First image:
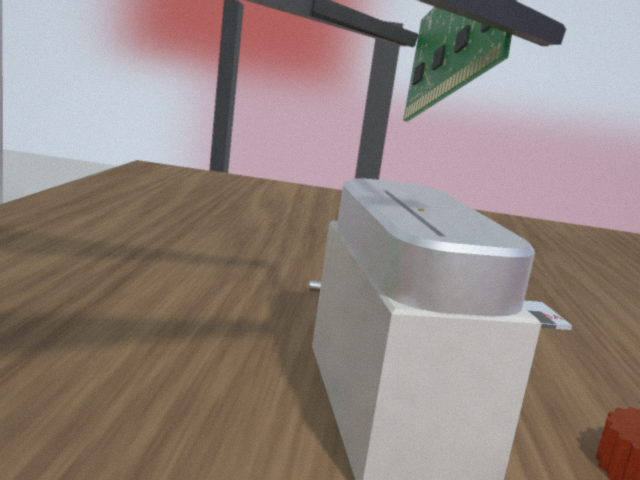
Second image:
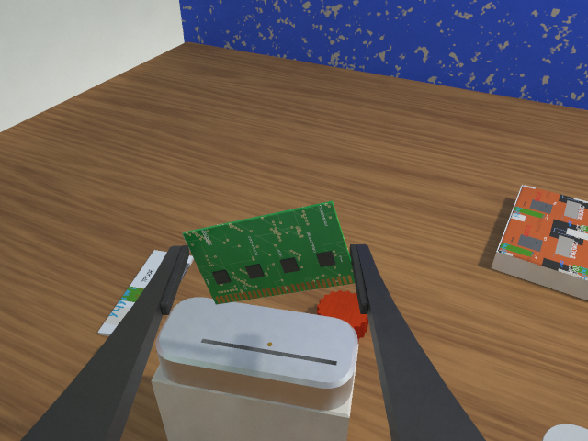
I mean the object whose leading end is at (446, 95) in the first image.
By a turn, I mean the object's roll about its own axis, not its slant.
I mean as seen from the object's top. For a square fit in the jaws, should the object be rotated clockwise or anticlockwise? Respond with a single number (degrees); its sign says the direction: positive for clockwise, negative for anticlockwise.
-11
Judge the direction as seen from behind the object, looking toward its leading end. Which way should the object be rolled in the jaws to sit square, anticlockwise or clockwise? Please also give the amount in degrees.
Anticlockwise, 11 degrees
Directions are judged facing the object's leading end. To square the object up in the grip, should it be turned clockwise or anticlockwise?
Clockwise
